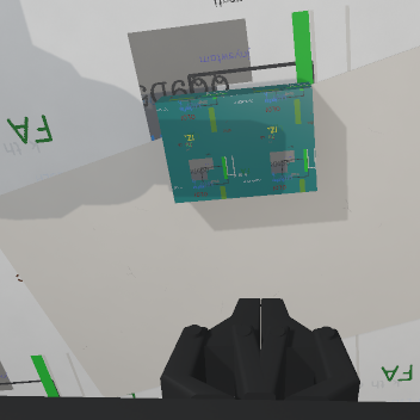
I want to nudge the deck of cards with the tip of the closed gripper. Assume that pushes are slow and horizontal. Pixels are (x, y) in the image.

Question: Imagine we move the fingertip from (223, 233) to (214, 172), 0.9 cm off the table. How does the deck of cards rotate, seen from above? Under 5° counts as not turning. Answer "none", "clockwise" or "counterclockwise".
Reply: clockwise
